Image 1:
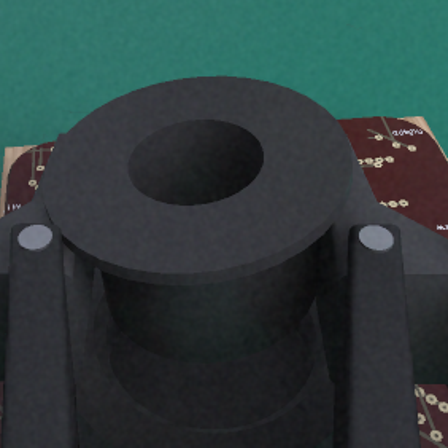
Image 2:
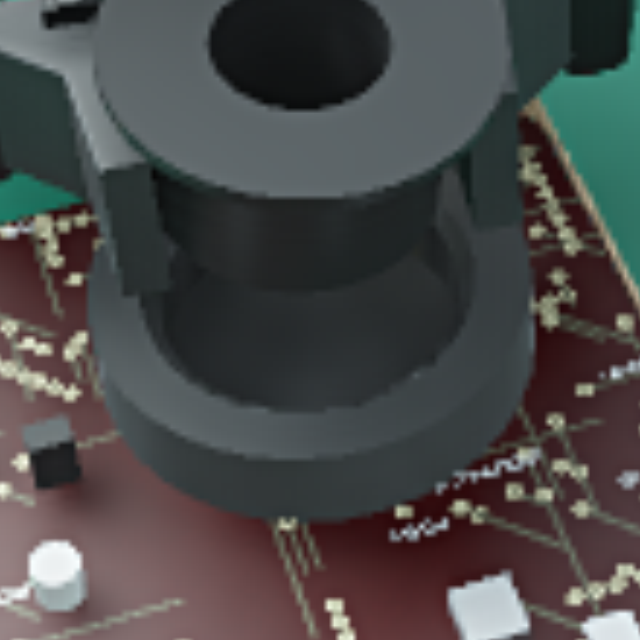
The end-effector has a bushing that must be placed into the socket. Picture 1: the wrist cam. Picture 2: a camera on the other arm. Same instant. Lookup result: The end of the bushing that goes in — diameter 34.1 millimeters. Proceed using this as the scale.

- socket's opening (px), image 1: (210, 324)
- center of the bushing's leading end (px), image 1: (210, 274)
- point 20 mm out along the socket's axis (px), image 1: (211, 236)
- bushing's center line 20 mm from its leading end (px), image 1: (197, 174)
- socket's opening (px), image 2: (306, 281)
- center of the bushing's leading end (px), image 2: (293, 180)
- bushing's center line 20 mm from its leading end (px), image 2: (299, 61)
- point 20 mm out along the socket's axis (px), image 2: (292, 167)
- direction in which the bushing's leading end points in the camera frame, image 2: [0.00, 0.65, 0.76]
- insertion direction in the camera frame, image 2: [0.12, 0.67, 0.74]
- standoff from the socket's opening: 14.7 mm
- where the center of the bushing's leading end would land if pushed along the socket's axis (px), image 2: (304, 263)
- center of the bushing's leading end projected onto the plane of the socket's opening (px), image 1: (210, 338)

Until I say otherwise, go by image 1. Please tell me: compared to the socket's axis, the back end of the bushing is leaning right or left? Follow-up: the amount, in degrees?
left, 6 deg

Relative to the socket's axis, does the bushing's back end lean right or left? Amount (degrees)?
left, 6 deg

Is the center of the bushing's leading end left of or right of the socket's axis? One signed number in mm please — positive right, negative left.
-0.1

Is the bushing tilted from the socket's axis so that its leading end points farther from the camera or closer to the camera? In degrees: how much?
closer, 2 deg

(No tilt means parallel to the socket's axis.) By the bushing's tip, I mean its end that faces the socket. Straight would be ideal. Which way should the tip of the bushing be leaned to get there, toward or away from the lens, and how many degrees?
Away from the lens, 2°

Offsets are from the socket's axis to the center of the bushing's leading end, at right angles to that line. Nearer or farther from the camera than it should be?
nearer

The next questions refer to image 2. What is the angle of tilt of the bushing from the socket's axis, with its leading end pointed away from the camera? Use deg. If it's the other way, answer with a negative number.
2

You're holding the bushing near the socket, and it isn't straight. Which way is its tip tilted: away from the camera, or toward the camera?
away

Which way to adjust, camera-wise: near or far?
Near.

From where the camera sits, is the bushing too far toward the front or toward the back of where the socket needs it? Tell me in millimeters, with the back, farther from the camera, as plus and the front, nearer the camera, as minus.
+3.0 mm
